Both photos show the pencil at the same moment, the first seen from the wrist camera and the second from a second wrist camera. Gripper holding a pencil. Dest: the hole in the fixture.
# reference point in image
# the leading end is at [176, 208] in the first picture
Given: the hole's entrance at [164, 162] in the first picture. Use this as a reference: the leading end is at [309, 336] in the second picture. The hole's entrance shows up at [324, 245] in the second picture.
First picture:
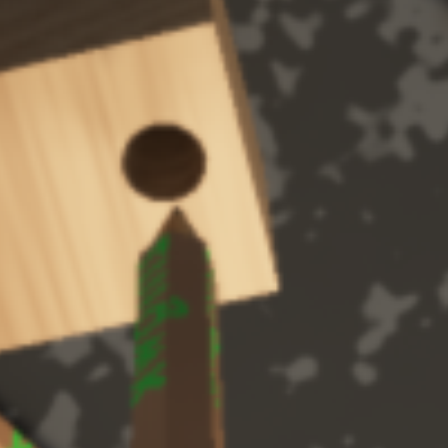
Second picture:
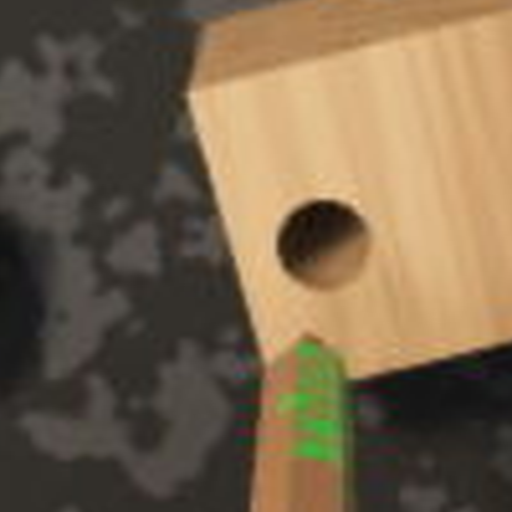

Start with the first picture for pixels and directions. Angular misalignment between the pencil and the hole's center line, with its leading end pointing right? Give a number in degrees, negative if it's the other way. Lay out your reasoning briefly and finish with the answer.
Leading end at [176, 208]
50 mm back along its center line: [177, 431]
If it were straight, that would be at [176, 415]
The difference has a component of 1.2 px right
At about 10.16 px/mm, that's 1.2 / 10.16 = 0.1 mm
Its tail end leans asin(0.1 / 50) = 0° that way
So: 0

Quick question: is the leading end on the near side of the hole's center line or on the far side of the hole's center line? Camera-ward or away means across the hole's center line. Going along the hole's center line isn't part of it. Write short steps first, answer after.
The first picture: leading end at [176, 208], hole at [164, 162]
The second picture: leading end at [309, 336], hole at [324, 245]
Let g be the gap along the axis, d the offset away from the first picture's camera, and s the offset to the right in the first picture
s ≈ 1.7 mm
In the first picture it looks 5.6 mm out along the axis: 0.38 g + 0.92 d - 0.01 s = 5.6
In the second picture it looks 10.2 mm out along the axis: 0.3 g - 0.95 d = 10.2
Solving: g = 23.1 mm, d = -3.4 mm
So: near side

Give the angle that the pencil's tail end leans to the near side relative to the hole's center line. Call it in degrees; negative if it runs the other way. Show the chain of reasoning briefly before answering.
If it were straight, the pencil would be seen about 24° from end-on
It's seen about 26° from end-on
Its tail end leans 26 - 24 = 2° to the far side, so its leading end points to the near side
So: -2

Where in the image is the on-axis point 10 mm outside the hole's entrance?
[163, 191]

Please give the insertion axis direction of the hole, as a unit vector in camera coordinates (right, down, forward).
[0.00, -0.44, 0.90]

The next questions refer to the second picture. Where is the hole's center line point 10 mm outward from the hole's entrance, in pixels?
[324, 270]

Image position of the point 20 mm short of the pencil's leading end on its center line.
[307, 396]

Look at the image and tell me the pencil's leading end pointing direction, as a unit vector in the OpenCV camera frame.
[0.08, -0.24, 0.97]

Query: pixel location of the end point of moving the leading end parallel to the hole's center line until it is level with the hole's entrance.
[310, 272]

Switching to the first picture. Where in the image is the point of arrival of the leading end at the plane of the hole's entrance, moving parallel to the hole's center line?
[176, 139]
